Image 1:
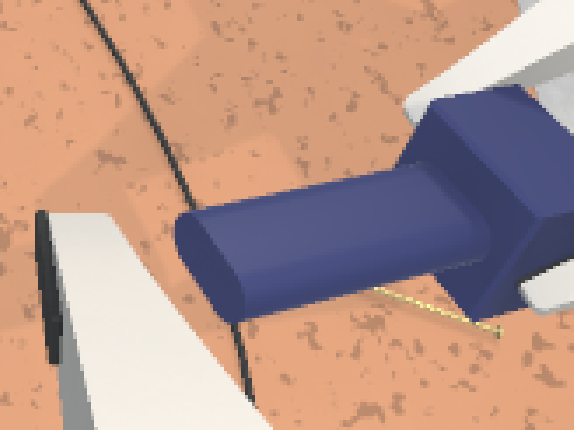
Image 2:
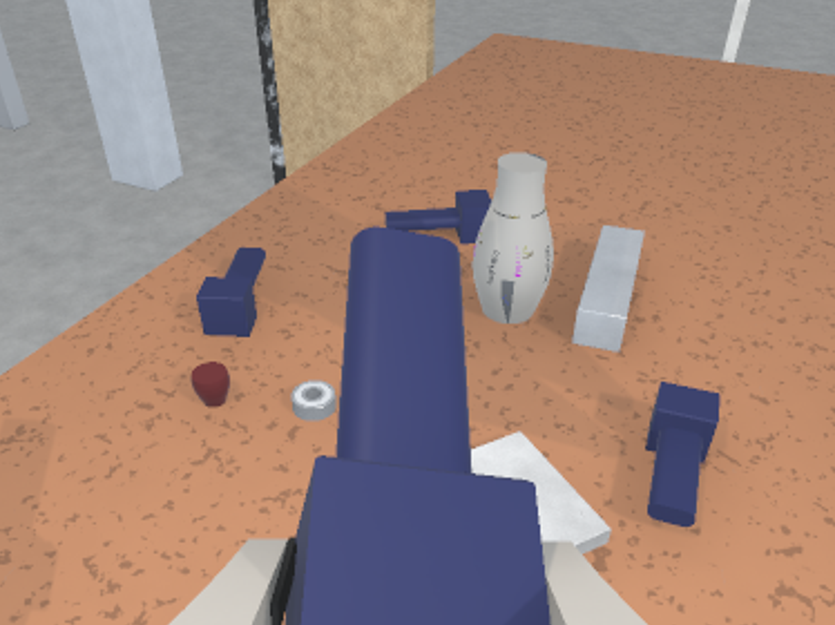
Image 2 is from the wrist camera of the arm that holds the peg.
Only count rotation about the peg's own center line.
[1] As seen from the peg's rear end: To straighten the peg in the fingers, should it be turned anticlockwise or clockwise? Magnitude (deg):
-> 12.8° anticlockwise

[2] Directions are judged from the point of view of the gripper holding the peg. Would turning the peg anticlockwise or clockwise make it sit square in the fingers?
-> Anticlockwise

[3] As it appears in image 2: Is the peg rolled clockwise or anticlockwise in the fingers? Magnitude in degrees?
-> 12.8° clockwise
